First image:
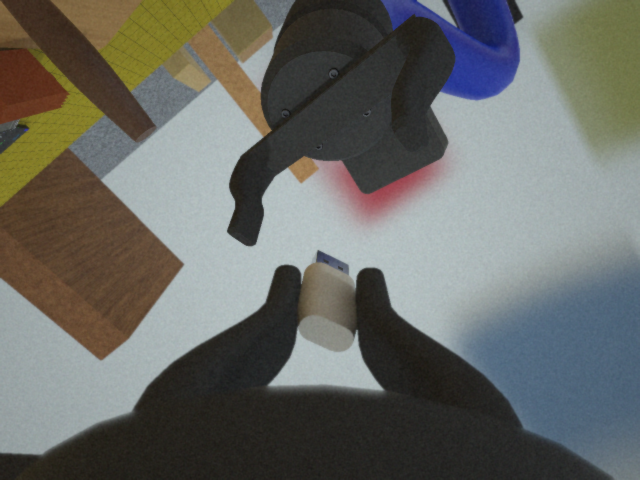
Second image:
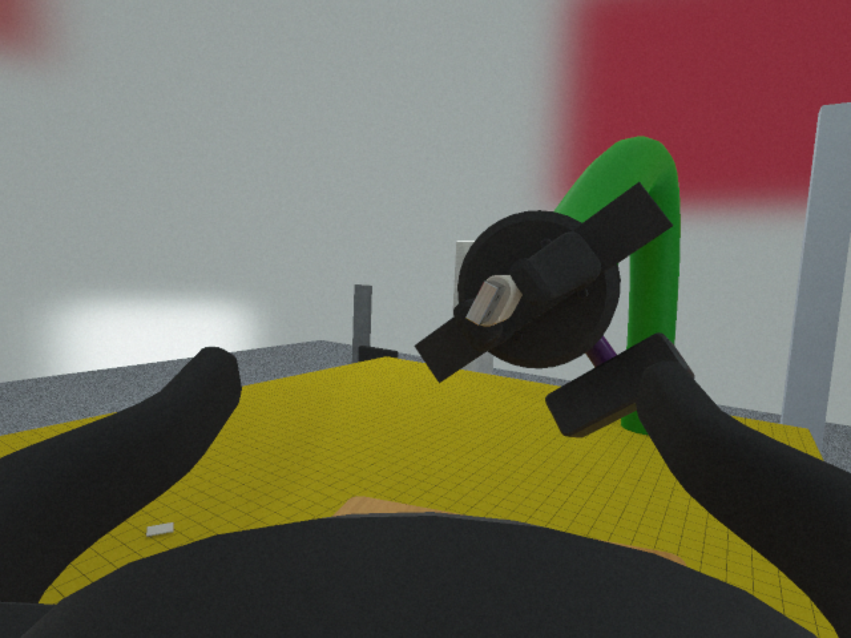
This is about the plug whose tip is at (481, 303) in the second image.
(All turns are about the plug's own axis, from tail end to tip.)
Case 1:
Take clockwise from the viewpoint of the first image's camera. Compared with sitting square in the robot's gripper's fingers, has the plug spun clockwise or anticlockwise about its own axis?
Clockwise
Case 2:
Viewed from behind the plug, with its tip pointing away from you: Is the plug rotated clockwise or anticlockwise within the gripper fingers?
Clockwise
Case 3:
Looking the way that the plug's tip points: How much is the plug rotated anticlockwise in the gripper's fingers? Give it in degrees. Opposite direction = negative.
-27
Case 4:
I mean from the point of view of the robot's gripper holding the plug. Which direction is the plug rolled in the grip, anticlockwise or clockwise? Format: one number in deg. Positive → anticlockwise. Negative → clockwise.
-27
